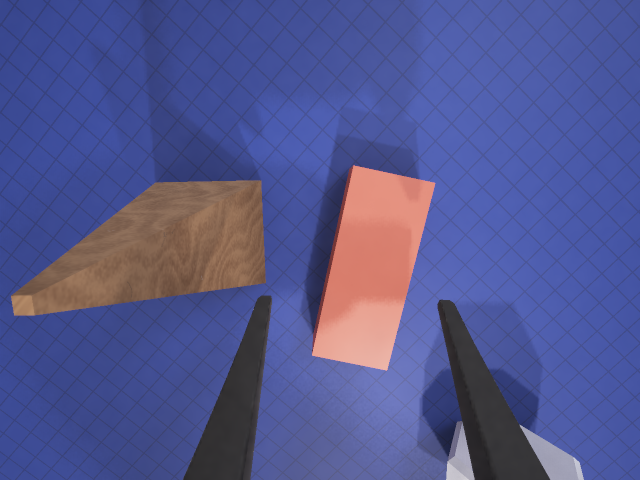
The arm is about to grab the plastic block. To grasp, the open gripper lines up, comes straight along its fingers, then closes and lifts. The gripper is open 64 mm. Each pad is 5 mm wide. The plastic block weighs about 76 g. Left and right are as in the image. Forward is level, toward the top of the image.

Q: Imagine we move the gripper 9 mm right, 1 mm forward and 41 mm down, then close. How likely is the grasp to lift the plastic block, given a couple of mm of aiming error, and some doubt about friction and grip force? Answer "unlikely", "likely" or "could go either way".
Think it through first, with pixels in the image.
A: Open fingertips: (301, 269) and (427, 272)
Their height above the table: 13 mm
Way in: clear.
The fingers overlap it by 15 mm from their tips.
Width at the pads: 40 mm
Once gripped, the pads press on it about 10° from head-on.
Weight: about 76 g
Center of mass: (367, 267)
The pads can hold that.
Answer: likely

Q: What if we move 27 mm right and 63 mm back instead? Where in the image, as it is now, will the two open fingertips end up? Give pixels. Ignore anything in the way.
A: (340, 445) and (496, 449)

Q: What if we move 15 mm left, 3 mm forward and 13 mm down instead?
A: (240, 280) and (391, 284)
